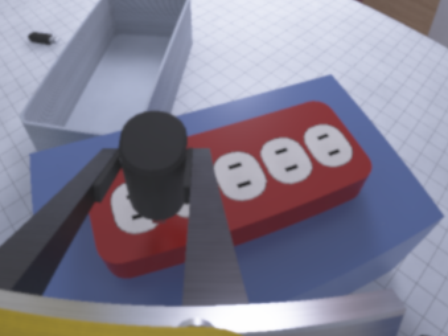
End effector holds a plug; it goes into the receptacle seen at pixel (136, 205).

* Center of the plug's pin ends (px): [159, 210]
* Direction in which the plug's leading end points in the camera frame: [-0.05, 0.68, 0.74]
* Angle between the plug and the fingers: 51°
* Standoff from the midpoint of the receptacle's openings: 7.6 mm
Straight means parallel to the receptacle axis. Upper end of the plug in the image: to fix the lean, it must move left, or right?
left
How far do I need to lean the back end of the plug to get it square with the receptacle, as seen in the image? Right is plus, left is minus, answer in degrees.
-3°
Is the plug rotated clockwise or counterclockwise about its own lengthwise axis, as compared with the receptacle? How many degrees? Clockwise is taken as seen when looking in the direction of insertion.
Clockwise, 19°
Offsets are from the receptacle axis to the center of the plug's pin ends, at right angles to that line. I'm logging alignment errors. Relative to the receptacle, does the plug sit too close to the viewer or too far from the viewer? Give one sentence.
It sits too close to the viewer.
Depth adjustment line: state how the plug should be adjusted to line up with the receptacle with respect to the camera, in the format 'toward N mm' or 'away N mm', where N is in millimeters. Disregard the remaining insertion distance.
away 10.5 mm
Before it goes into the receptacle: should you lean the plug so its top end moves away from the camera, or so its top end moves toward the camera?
away
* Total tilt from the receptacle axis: 6°
